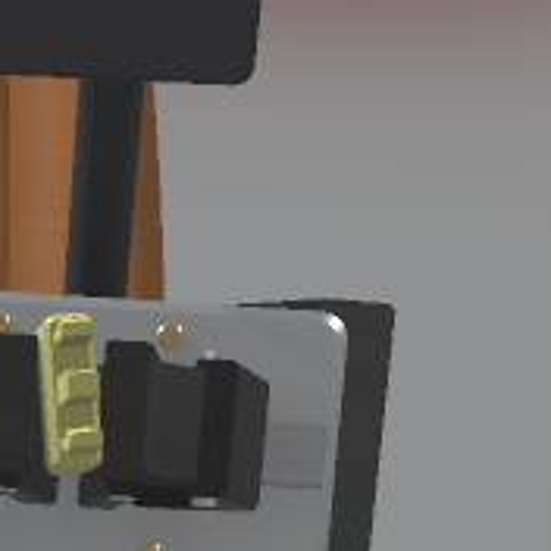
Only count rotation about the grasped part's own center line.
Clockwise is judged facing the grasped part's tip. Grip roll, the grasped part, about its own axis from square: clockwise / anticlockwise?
anticlockwise

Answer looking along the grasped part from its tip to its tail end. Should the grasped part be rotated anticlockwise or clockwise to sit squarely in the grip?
clockwise
